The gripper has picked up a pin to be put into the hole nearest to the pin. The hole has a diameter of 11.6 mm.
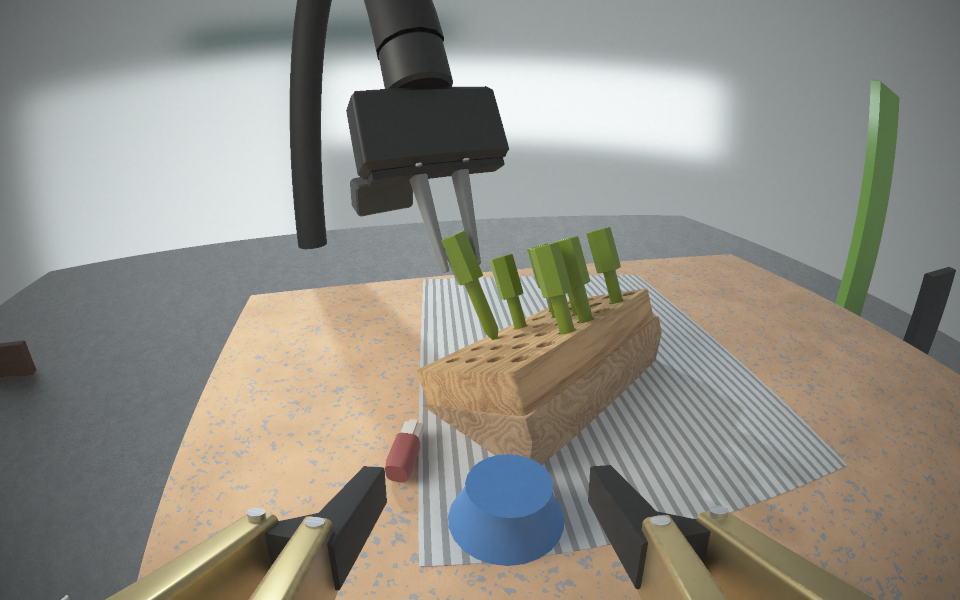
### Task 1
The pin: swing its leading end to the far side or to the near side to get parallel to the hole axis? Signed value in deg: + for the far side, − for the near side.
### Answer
-6
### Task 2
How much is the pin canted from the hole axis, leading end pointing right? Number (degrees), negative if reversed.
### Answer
6
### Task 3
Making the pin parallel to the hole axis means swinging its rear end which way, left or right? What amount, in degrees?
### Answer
Right, 6°
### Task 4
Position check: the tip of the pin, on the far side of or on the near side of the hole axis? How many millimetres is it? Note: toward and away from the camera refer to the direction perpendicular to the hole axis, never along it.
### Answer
Unclear from this view: somewhere between 1.0 mm to the far side and 14.0 mm to the far side. A closer look or another angle would help.
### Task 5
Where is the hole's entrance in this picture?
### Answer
(498, 346)
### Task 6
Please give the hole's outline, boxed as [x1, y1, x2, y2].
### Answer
[490, 343, 507, 349]
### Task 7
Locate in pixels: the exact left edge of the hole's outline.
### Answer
(490, 349)
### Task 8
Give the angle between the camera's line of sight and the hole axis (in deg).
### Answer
78°
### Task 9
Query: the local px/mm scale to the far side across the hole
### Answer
0.3
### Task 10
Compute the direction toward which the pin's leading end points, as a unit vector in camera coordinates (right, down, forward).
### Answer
[0.38, 0.90, 0.21]
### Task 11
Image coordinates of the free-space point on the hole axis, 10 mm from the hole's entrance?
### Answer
(494, 332)
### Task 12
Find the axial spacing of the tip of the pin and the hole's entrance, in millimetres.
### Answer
4.8 mm
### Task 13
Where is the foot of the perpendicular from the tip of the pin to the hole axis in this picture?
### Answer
(496, 339)
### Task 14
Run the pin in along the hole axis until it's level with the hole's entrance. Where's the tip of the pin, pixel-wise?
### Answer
(496, 345)
